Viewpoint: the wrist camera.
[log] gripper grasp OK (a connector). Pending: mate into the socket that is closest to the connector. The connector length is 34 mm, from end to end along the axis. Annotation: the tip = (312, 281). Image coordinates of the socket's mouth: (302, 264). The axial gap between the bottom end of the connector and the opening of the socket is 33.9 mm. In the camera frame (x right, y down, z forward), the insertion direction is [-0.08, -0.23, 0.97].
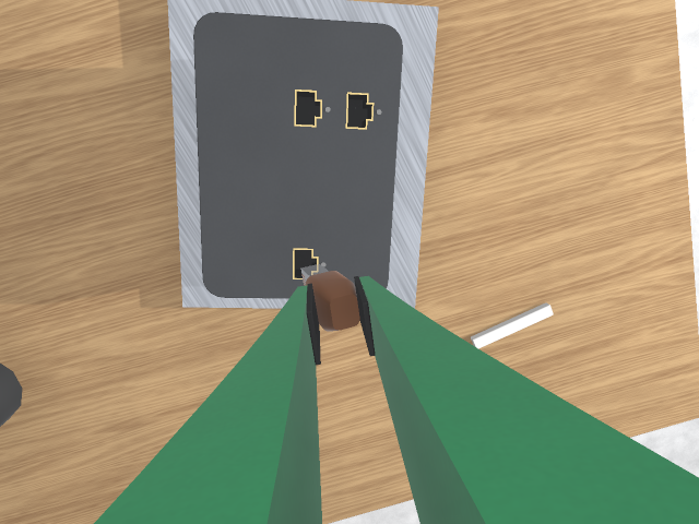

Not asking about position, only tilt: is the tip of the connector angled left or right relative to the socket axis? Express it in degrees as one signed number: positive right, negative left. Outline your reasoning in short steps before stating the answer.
Tip at (312, 281)
30 mm back along its center line: (340, 307)
If it were straight, that would be at (312, 311)
The difference has a component of 28.4 px right
At about 3.6 px/mm, that's 28.4 / 3.6 = 7.9 mm
Its back end leans asin(7.9 / 30) = 15° that way, so its tip points left
=> -15
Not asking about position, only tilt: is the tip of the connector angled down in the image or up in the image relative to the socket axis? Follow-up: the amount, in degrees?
1° down
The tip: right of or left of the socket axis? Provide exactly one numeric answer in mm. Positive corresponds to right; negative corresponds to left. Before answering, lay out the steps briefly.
Tip at (312, 281), socket at (302, 264)
Gap along the axis ≈ 33.9 mm
Pushed straight in, it lands at (313, 259)
Its miss has a component of 10.3 px right
Scale that way ≈ 2.4 px/mm
Offset = 10.3 / 2.4 = 4.3 mm
=> 4.3
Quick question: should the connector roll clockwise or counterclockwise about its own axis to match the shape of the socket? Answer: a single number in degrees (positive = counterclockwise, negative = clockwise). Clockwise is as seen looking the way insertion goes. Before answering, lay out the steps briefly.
Across its tip, its midline runs from (300, 284) to (324, 279)
Matched to the socket, that would run from (300, 282) to (325, 281)
So it's rolled about 10° counterclockwise
=> -10
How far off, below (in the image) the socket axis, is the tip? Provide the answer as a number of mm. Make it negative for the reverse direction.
-1.8
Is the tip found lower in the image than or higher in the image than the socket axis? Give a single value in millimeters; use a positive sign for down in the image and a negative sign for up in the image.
-1.8
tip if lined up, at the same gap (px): (300, 287)
